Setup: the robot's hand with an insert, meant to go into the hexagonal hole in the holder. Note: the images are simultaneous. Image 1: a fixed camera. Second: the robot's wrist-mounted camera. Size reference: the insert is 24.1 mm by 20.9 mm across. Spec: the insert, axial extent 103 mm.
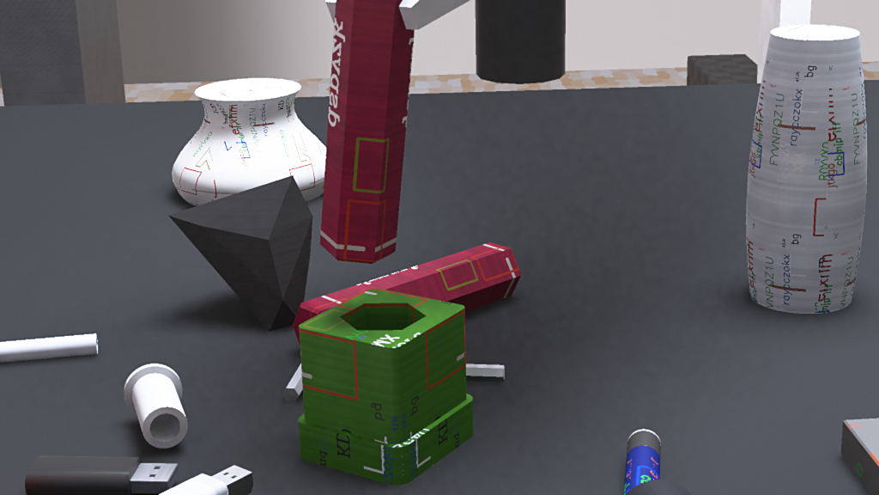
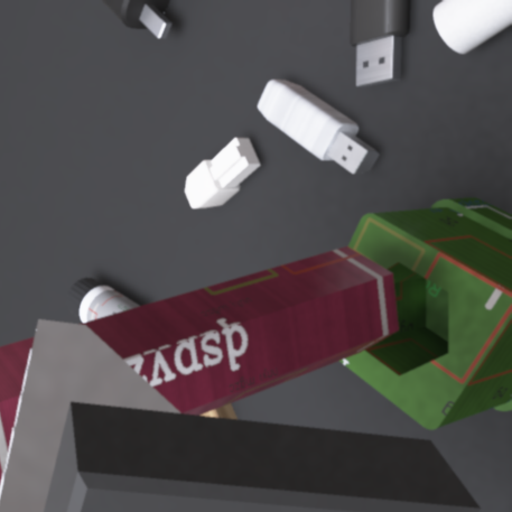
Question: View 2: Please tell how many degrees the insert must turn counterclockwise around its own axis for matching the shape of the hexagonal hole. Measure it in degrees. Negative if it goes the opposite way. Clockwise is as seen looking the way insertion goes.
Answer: -1
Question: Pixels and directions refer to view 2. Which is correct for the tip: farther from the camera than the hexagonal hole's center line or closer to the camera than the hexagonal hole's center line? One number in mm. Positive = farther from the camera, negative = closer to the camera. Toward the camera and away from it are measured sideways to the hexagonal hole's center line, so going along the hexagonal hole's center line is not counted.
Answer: -5
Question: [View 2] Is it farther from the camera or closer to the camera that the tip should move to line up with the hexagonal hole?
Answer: farther
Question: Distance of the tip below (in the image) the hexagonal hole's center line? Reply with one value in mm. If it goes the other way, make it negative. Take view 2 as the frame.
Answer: -7
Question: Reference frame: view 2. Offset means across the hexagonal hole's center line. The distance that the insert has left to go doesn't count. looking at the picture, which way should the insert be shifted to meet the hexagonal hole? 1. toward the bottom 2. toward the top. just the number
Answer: 1
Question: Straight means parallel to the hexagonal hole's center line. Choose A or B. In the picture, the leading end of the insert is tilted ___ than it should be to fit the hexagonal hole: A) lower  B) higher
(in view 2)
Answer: B
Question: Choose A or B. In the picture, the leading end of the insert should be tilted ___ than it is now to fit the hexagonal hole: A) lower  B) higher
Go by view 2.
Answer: A
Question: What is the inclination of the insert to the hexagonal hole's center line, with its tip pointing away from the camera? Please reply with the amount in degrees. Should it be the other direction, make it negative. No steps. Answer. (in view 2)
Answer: -5
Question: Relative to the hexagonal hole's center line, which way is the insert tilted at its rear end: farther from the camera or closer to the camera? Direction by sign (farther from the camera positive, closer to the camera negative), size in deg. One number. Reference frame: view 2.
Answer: 5
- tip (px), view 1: [357, 251]
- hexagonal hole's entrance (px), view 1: [382, 316]
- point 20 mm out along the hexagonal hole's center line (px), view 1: [380, 257]
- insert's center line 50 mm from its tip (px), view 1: [368, 100]
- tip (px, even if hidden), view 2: [357, 298]
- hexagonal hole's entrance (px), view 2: [398, 319]
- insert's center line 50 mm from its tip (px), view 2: [177, 360]
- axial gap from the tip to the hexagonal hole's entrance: 21 mm
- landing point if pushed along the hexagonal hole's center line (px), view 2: [413, 288]
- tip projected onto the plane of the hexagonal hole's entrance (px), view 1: [360, 312]
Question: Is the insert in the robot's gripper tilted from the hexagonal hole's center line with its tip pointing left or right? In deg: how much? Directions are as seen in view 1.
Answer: left, 7°
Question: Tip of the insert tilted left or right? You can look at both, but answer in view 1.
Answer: Left
